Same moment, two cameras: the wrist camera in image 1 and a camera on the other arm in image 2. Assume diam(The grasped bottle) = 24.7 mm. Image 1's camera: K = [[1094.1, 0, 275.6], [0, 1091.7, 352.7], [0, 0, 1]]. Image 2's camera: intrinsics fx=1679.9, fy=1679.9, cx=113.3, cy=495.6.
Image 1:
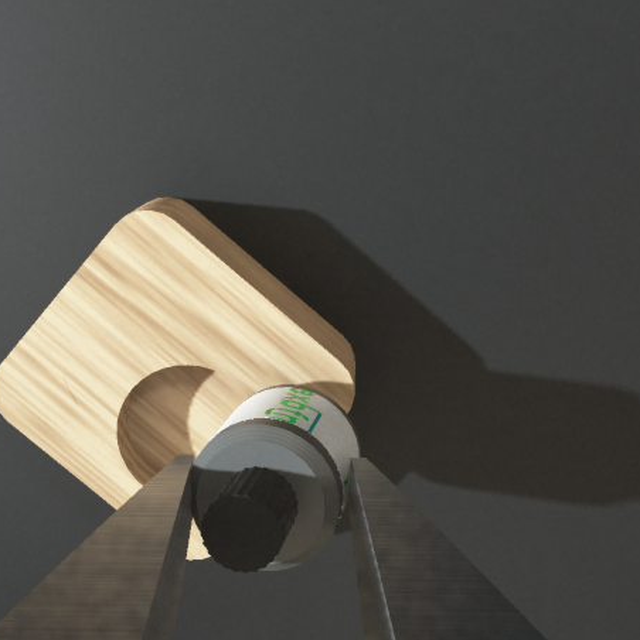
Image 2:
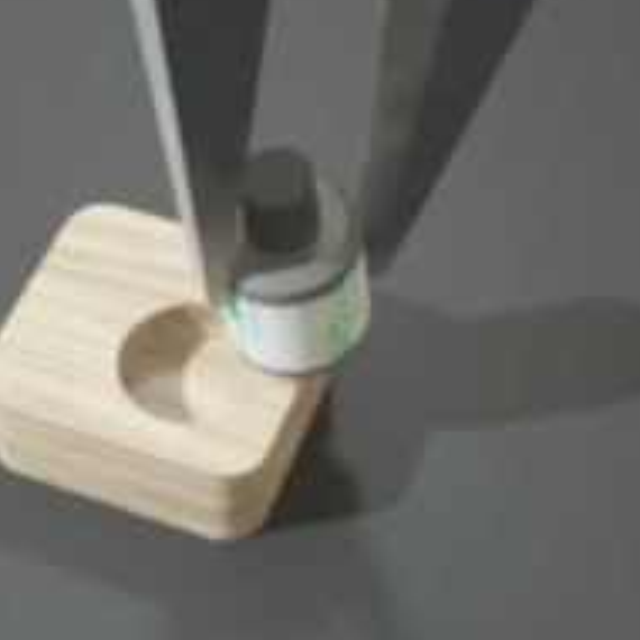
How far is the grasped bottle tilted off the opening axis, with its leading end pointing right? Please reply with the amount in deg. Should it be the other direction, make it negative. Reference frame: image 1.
8
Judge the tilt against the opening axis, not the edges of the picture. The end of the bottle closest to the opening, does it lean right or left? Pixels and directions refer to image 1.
It leans right.
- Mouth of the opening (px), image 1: [188, 435]
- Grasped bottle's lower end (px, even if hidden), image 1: [294, 447]
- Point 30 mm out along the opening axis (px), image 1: [159, 497]
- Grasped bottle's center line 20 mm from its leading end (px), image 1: [270, 486]
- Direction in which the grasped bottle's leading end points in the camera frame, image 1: [0.21, -0.24, 0.95]
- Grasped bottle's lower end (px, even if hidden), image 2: [299, 326]
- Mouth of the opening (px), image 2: [192, 362]
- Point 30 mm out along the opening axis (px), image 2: [188, 248]
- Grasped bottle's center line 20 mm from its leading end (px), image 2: [287, 254]
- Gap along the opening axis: 2.8 mm
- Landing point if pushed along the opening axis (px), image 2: [299, 336]
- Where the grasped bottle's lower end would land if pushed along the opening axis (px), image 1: [295, 442]
